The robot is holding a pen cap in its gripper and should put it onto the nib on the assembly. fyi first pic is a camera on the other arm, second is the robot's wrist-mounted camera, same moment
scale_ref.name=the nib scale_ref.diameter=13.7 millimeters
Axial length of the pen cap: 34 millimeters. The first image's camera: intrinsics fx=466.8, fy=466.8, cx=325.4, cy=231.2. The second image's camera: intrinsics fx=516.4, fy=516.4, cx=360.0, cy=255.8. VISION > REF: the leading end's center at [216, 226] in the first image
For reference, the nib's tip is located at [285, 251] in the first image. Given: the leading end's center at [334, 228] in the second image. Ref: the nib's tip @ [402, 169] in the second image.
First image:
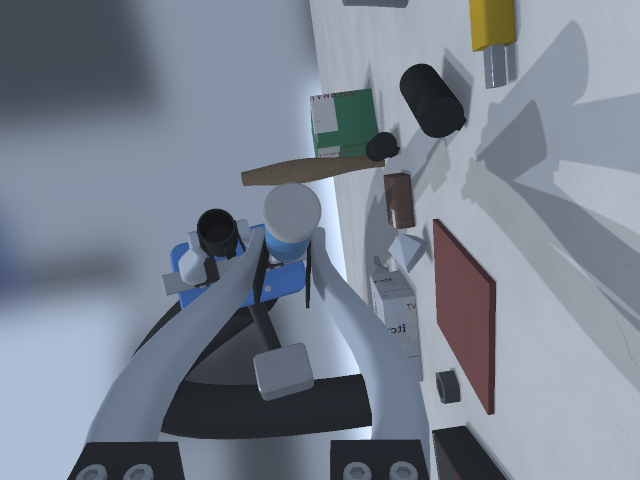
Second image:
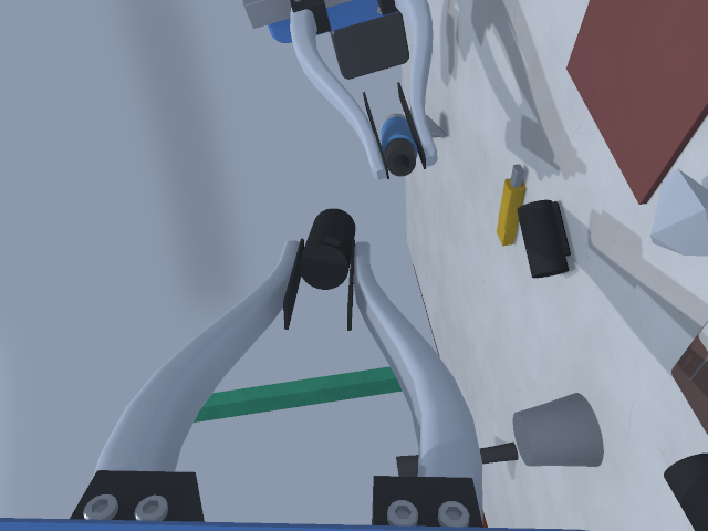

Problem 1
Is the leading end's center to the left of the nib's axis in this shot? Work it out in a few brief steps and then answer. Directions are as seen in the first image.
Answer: Leading end at [216, 226], nib at [285, 251]
Gap along the axis ≈ 12.3 mm
Pushed straight on, it lands at [212, 220]
Its miss has a component of 73.4 px left
Scale that way ≈ 2.35 px/mm
Offset = 73.4 / 2.35 = 31.2 mm
Answer: Yes
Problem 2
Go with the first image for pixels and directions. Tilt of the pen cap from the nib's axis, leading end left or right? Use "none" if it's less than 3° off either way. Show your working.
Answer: Leading end at [216, 226]
30 mm back along its center line: [220, 239]
If it were straight, that would be at [222, 238]
The difference has a component of 2.0 px left
At about 1.97 px/mm, that's 2.0 / 1.97 = 1.0 mm
Its tail end leans asin(1.0 / 30) = 2° that way, so its leading end points right
Answer: none
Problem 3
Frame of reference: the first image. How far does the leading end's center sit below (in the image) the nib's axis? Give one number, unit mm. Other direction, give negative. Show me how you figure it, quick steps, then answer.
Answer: Leading end at [216, 226], nib at [285, 251]
Gap along the axis ≈ 12.3 mm
Pushed straight on, it lands at [212, 220]
Its miss has a component of 29.9 px toward the top of the picture
Scale that way ≈ 2.28 px/mm
Offset = 29.9 / 2.28 = 13.1 mm
Answer: -13.1
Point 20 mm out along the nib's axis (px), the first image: [284, 258]
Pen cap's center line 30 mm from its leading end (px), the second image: [325, 262]
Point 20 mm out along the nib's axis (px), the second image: [404, 185]
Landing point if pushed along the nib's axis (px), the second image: [336, 216]
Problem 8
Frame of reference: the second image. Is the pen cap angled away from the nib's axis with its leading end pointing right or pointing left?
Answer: Right
